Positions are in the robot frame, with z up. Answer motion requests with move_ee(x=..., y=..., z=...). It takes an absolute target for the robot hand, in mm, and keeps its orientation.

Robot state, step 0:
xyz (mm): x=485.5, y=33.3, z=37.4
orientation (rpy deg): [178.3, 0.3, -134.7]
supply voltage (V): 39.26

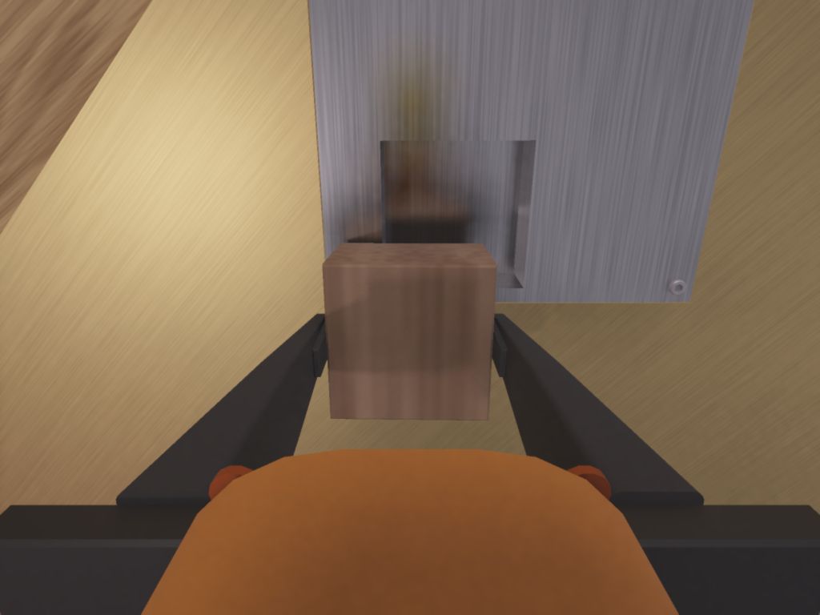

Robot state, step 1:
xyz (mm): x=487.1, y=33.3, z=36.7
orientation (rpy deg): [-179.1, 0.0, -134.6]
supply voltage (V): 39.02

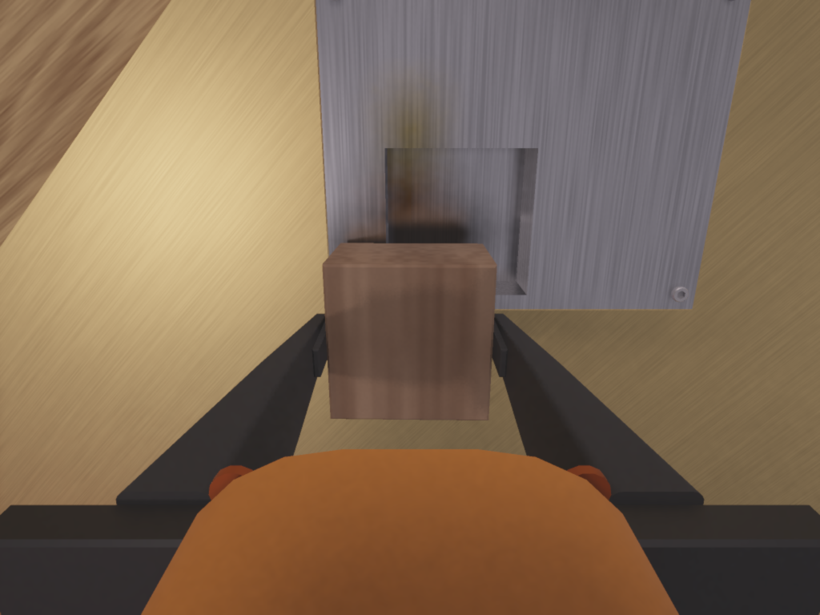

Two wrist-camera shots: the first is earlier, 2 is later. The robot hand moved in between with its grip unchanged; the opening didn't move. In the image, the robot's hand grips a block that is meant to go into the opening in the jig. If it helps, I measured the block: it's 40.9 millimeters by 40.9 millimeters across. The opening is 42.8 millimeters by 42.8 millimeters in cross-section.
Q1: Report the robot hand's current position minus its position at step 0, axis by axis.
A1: x=1.6, y=0.0, z=-0.7
